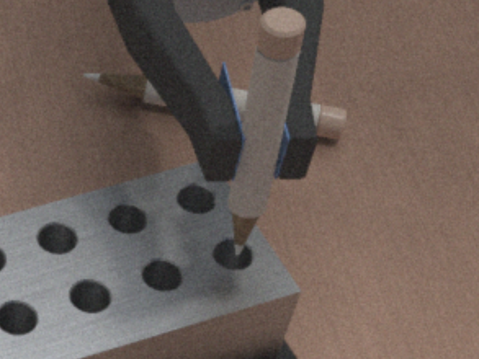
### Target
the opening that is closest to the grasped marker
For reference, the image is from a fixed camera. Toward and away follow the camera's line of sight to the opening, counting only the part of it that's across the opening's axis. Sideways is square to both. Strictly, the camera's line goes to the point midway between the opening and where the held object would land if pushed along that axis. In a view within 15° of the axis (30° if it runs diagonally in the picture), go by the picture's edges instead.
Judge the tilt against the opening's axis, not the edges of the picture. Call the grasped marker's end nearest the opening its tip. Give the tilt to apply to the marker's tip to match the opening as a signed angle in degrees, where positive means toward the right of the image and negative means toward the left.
-3°
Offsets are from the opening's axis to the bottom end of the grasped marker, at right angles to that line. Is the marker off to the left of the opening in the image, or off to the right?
It's off to the right.
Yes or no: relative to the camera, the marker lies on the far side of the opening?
No
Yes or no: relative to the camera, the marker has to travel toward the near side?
No
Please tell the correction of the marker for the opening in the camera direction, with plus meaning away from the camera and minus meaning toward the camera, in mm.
+3 mm
